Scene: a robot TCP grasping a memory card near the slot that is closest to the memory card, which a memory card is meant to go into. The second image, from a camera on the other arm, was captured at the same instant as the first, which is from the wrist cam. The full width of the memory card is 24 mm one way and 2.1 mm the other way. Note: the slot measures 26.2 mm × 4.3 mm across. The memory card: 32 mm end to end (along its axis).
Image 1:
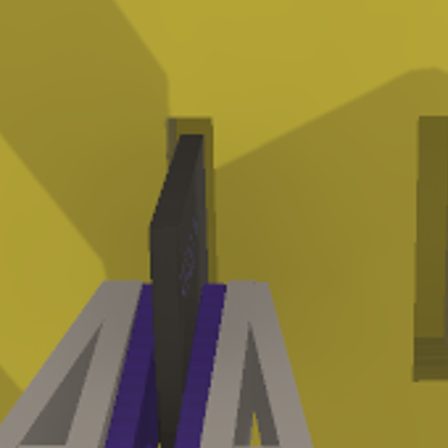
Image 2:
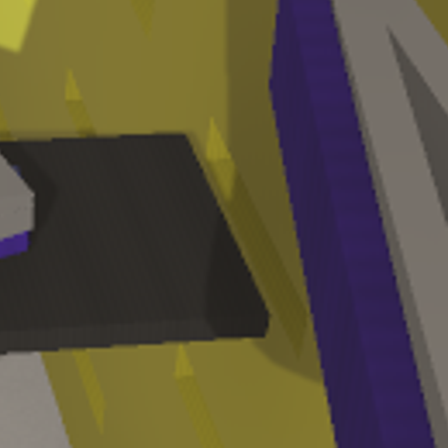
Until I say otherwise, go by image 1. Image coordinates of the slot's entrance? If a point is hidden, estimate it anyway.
(193, 254)
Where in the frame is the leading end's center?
(196, 261)
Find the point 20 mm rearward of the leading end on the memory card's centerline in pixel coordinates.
(181, 333)
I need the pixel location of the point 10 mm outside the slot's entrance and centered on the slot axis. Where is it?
(186, 287)
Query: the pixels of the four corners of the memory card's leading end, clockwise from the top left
(180, 133), (203, 133), (211, 381), (190, 381)
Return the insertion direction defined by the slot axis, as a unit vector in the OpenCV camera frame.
[-0.04, -0.36, 0.93]
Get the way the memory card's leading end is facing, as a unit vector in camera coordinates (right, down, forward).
[-0.04, -0.36, 0.93]
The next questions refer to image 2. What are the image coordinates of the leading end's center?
(224, 229)
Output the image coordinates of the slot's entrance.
(252, 232)
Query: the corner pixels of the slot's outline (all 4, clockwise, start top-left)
(211, 116), (307, 314), (299, 361), (204, 160)
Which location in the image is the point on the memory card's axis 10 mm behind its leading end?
(98, 236)
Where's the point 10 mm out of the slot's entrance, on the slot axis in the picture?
(127, 239)
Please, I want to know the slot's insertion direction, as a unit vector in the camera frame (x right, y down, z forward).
[0.99, -0.05, 0.16]
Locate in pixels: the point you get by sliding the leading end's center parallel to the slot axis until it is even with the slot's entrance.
(253, 227)
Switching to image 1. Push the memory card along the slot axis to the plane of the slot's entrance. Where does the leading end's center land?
(198, 254)
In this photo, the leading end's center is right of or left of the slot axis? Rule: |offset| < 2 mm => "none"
none
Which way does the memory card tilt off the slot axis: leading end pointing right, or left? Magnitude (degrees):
0.0°
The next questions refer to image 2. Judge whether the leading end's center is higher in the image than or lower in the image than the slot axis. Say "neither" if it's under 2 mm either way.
neither
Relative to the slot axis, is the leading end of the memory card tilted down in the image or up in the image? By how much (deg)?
0.0°
